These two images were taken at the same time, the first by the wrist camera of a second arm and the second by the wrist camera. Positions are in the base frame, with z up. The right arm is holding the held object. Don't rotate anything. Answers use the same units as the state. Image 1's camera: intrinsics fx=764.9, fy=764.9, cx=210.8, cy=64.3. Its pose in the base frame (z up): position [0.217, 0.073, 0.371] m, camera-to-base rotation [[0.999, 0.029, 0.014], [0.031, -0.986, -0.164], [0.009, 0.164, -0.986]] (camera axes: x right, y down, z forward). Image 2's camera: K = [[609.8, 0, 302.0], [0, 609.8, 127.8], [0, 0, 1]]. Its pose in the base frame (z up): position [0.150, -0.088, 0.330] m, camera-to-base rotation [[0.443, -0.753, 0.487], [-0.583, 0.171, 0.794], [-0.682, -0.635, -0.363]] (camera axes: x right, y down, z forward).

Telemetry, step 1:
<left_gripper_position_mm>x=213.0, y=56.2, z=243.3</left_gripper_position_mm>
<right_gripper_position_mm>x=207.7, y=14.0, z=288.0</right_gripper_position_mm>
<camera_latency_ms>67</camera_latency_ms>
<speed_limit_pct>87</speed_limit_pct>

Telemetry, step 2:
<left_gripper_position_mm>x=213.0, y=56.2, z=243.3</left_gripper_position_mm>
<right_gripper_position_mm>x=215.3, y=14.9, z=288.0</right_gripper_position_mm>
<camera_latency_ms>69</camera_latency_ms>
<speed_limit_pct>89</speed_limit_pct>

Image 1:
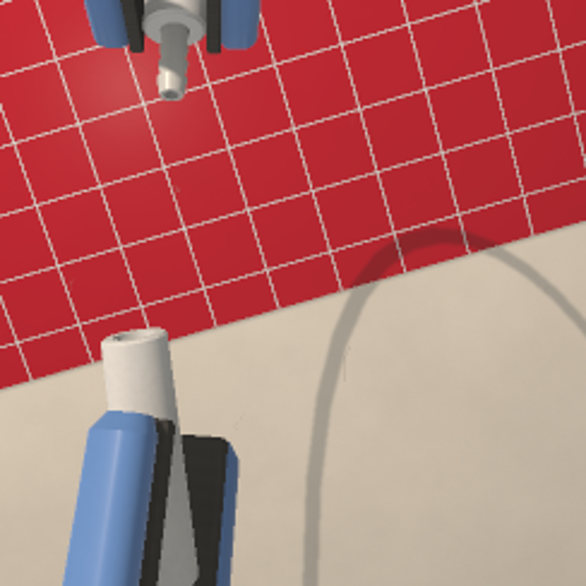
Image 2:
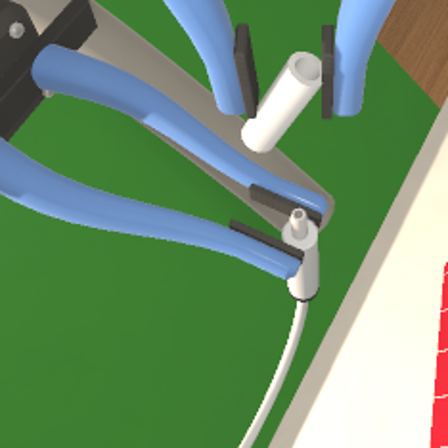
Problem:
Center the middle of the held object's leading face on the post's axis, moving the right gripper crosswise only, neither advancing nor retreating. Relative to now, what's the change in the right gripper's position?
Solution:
x=2.6, y=-5.0, z=-5.5

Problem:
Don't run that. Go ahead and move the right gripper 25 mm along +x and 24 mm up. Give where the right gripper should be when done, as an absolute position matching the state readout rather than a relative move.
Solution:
x=240.3, y=14.9, z=312.0
